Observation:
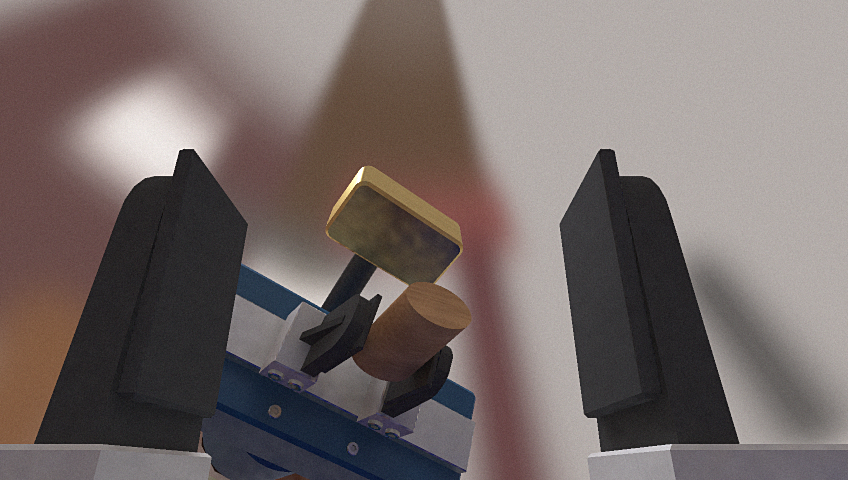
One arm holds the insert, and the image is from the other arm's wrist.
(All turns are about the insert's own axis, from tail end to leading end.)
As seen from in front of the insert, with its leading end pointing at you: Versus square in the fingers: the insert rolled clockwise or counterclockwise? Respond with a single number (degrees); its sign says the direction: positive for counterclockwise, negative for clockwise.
+19

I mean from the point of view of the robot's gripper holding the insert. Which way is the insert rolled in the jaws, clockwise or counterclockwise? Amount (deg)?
Clockwise, 19°
